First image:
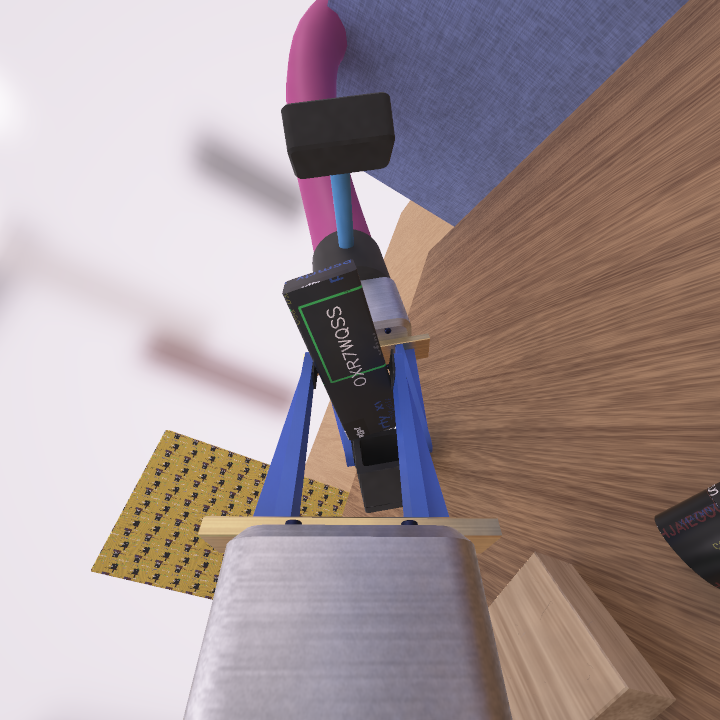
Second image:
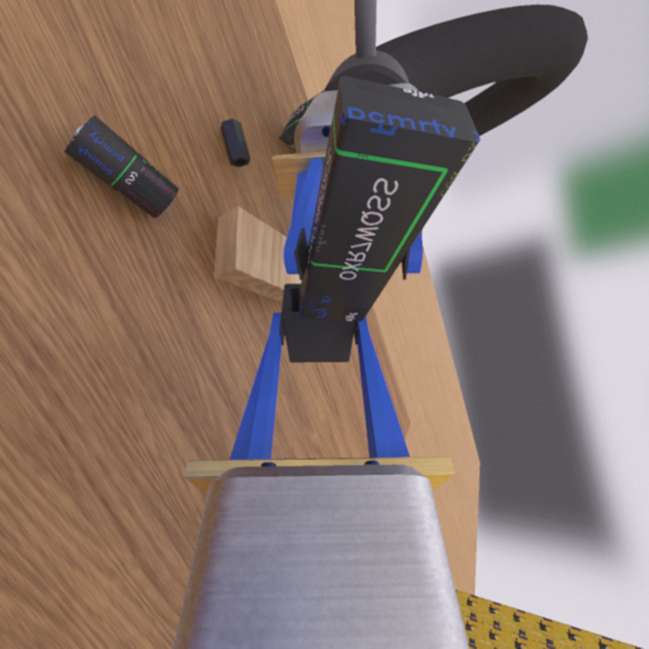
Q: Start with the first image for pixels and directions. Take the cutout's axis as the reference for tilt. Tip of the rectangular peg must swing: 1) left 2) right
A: 1

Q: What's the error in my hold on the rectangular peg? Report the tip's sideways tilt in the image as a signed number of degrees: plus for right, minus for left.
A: 10°

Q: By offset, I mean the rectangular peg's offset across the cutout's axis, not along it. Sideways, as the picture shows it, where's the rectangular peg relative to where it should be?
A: Too far left

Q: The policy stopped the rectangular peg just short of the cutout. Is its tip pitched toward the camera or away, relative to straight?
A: Its tip is pitched toward the camera.

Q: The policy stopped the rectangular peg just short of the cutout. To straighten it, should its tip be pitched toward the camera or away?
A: Its tip should be pitched away from the camera.

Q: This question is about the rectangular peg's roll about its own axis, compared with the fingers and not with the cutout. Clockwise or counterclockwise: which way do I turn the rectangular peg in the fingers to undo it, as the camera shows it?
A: clockwise

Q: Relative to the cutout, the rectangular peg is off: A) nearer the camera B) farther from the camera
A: B

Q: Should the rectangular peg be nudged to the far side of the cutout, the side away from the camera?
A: No

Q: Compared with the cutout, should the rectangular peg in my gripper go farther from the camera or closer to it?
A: It should go closer to the camera.
